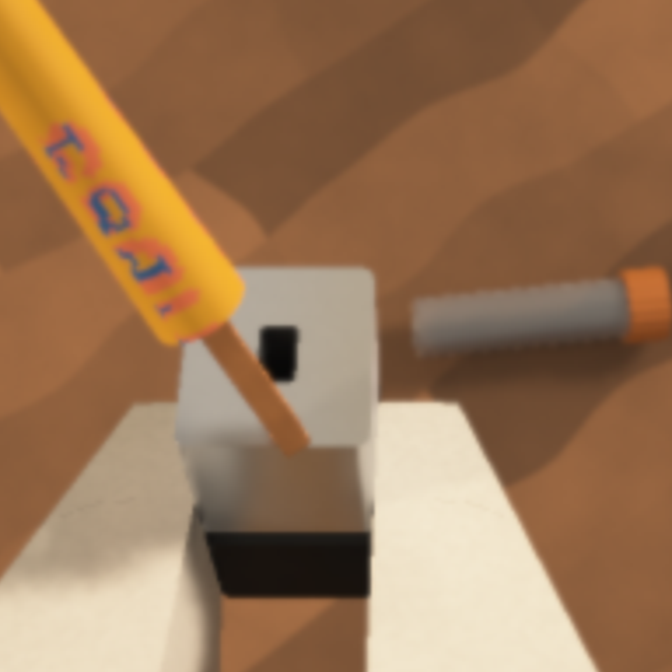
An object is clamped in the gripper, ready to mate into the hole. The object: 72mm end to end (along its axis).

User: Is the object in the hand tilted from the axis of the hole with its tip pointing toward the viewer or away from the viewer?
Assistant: toward

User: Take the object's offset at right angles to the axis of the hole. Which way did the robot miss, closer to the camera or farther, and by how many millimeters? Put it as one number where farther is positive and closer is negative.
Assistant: -7 mm

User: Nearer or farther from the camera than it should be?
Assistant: nearer

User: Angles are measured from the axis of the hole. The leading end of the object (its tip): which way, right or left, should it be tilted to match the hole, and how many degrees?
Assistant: Left, 22°

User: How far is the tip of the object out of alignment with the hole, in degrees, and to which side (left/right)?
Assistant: 22 degrees, right

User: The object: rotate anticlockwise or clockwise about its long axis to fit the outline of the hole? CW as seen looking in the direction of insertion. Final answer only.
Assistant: clockwise
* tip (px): (292, 437)
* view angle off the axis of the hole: 36°
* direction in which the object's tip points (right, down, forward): [0.45, 0.70, 0.56]
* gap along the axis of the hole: 1 mm
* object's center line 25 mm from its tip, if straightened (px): (245, 146)
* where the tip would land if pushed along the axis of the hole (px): (294, 447)
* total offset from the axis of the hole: 7 mm
